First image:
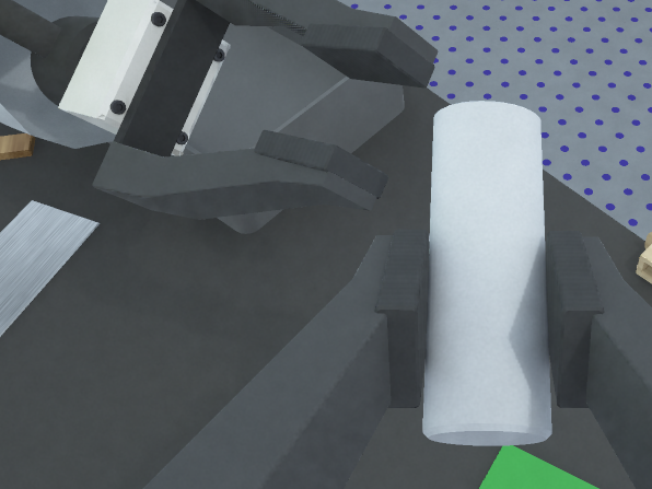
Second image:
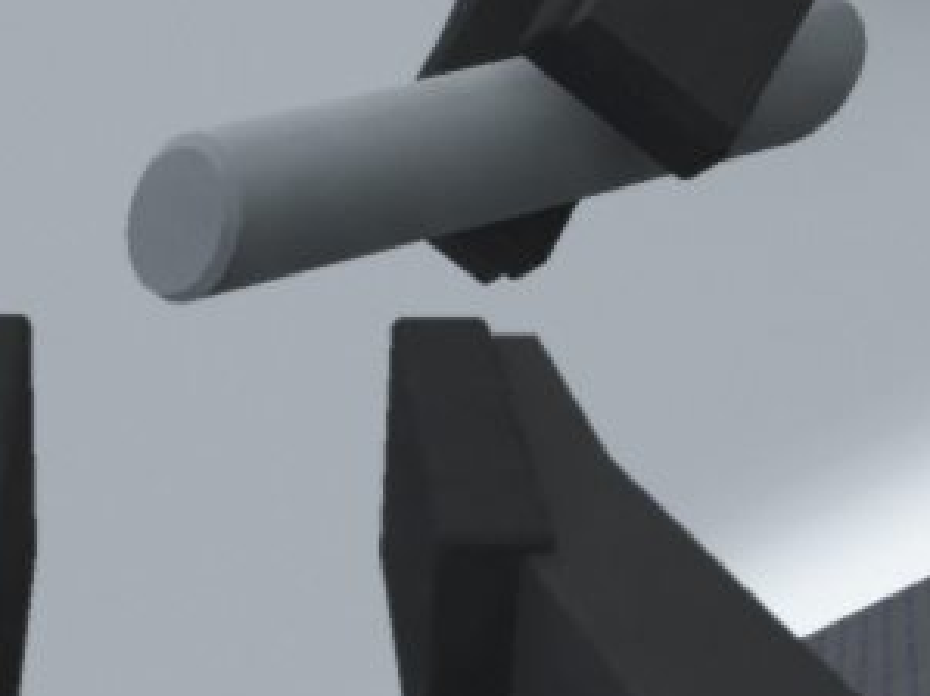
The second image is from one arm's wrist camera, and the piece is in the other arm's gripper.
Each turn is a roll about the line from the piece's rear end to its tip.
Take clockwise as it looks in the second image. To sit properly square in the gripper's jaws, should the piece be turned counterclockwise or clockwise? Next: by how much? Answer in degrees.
Clockwise, 3°
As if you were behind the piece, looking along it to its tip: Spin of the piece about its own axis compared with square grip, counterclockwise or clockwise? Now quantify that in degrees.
Clockwise, 3°
